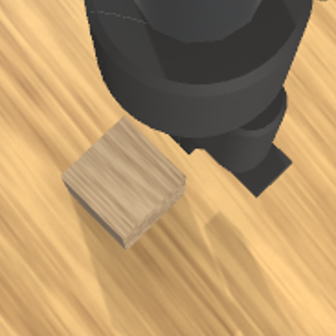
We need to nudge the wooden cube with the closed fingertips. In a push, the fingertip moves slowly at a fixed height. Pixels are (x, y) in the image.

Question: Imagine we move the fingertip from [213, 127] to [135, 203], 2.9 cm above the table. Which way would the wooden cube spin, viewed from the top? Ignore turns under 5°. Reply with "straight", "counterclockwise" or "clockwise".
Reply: clockwise
